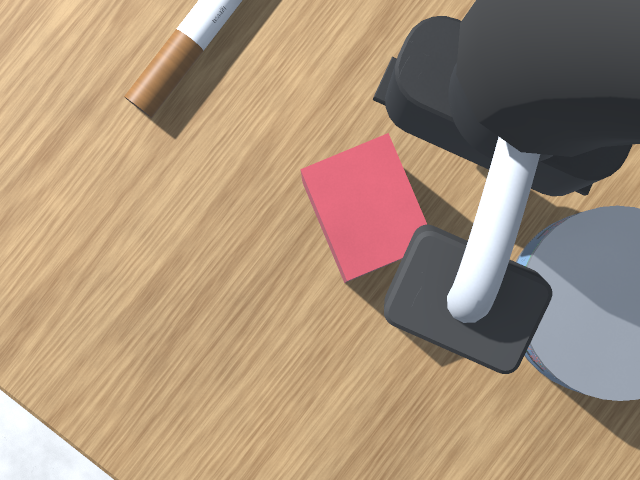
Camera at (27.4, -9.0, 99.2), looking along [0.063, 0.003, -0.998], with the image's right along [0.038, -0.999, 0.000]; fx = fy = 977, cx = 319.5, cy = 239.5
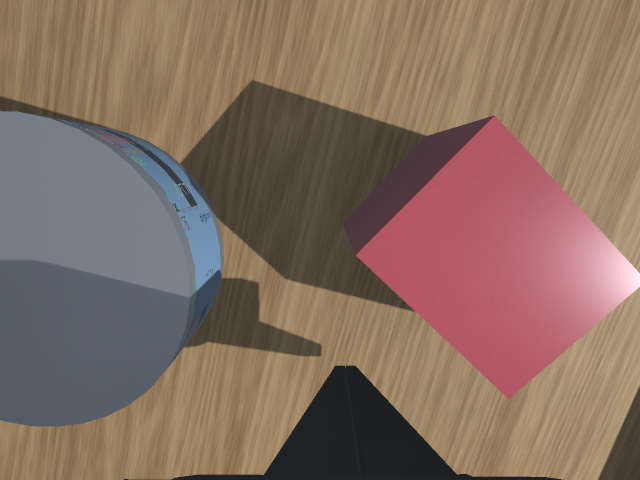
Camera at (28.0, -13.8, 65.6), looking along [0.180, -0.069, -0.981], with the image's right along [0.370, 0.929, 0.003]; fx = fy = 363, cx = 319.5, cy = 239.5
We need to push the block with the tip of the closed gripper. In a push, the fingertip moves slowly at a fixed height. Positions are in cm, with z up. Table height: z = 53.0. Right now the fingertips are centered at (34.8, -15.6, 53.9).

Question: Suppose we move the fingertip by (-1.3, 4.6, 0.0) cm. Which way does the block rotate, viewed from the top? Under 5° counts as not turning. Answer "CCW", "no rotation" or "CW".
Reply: CCW

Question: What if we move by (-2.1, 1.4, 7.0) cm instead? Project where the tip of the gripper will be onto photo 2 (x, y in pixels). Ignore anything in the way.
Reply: (417, 475)

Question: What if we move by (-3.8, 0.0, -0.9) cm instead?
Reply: (304, 266)
